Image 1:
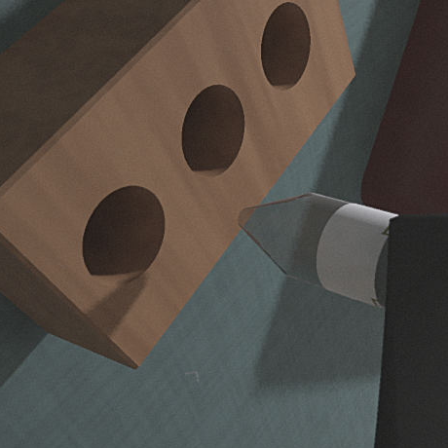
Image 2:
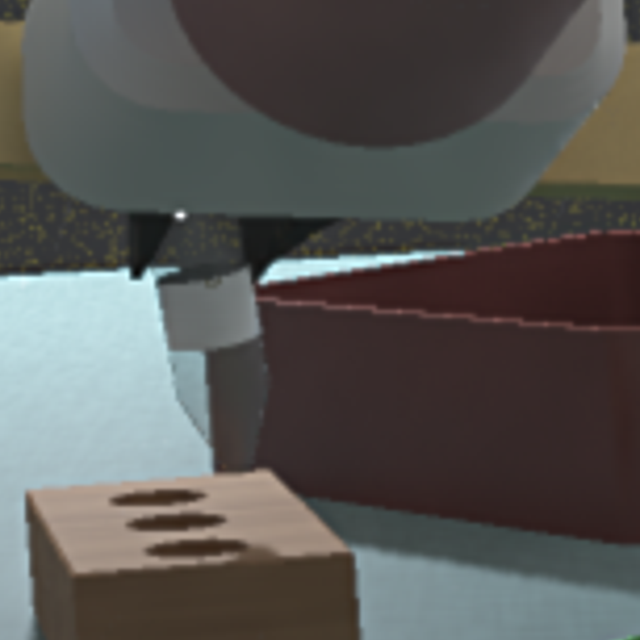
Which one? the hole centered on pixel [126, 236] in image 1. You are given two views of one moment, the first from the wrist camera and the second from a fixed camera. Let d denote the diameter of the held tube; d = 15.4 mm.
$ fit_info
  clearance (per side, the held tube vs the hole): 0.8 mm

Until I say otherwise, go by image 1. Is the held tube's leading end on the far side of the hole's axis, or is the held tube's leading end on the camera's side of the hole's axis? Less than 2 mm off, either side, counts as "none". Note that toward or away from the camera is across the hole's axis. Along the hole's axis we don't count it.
far side

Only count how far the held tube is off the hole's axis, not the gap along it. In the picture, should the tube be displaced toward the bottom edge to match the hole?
Yes

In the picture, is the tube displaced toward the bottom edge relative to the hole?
No

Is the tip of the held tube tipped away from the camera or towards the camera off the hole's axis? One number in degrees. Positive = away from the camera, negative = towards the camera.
7

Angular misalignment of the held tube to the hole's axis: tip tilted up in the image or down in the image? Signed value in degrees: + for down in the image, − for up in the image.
1
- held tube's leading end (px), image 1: (245,218)
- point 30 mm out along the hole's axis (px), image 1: (281,290)
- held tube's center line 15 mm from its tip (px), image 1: (310,237)
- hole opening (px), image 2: (196,548)
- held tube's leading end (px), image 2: (238,472)
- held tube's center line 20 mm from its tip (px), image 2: (216,354)
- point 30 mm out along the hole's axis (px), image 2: (182,362)
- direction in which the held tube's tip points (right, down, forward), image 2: [0.20, 0.97, 0.11]
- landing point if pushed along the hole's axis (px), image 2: (242,527)
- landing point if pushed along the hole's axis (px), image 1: (205,205)

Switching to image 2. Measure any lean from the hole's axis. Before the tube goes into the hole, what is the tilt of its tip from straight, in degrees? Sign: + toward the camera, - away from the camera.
-4°

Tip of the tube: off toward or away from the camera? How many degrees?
Away, 4°

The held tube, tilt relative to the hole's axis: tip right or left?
right
